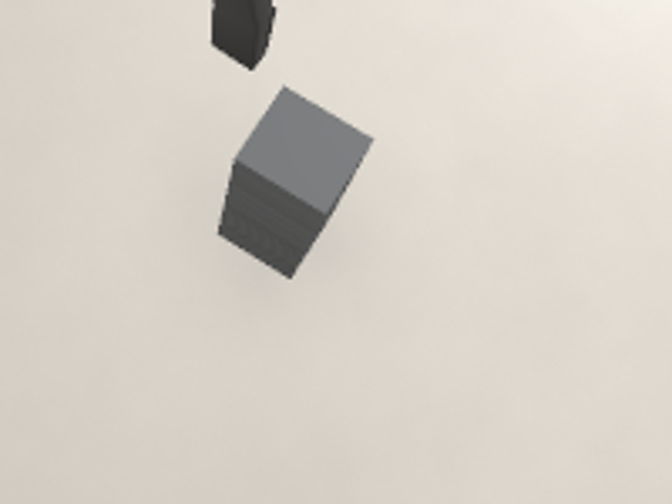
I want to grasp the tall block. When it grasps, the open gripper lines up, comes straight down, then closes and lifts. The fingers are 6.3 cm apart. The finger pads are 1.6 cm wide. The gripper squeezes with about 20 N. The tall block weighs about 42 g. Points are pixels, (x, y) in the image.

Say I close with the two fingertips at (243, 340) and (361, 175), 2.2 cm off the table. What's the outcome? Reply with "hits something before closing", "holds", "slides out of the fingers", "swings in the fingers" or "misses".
holds
